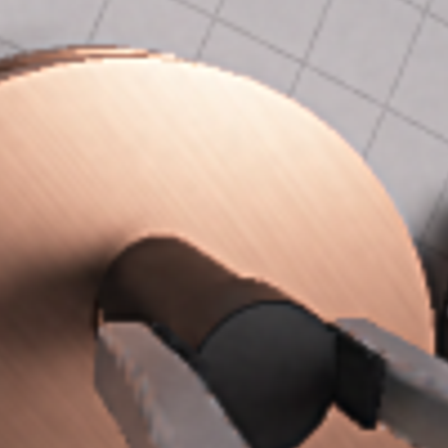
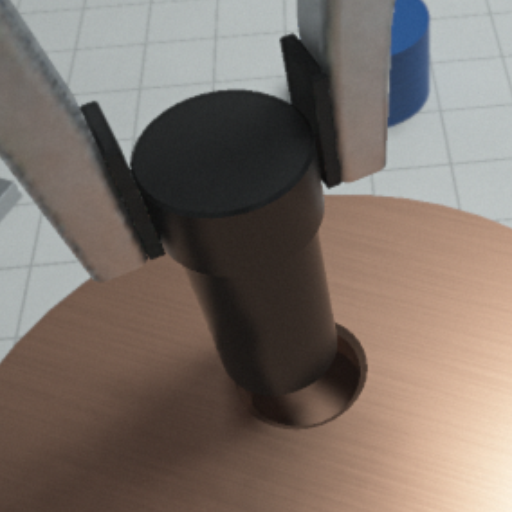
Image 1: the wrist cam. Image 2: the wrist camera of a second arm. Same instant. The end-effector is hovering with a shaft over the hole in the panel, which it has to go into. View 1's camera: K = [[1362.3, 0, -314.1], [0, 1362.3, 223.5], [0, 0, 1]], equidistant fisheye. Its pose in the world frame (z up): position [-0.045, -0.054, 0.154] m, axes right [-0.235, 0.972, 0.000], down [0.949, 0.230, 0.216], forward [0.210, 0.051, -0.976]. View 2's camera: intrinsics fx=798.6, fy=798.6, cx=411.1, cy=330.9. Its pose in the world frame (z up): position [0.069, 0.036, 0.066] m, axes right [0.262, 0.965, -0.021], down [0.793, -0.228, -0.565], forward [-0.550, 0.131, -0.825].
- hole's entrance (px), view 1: [157, 313]
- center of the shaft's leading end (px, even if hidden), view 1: [153, 291]
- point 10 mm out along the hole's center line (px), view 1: [178, 331]
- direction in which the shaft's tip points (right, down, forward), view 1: [0.00, -0.22, 0.98]
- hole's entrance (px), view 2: [301, 370]
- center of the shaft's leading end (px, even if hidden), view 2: [281, 351]
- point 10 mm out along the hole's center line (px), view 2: [293, 337]
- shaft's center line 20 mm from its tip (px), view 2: [260, 278]
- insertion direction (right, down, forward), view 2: [0.02, 0.56, 0.83]
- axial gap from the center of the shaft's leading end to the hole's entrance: 1.6 mm
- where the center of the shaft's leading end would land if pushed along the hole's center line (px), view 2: [282, 356]
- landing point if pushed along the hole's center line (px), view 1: [149, 288]

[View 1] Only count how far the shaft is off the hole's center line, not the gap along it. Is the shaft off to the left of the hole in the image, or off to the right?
It's off to the left.

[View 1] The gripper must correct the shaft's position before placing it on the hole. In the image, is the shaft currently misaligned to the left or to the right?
To the left

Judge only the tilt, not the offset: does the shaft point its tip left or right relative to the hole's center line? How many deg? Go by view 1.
0°

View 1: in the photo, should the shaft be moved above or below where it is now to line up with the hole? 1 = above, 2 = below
2

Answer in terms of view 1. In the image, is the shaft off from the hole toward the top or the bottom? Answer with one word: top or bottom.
top
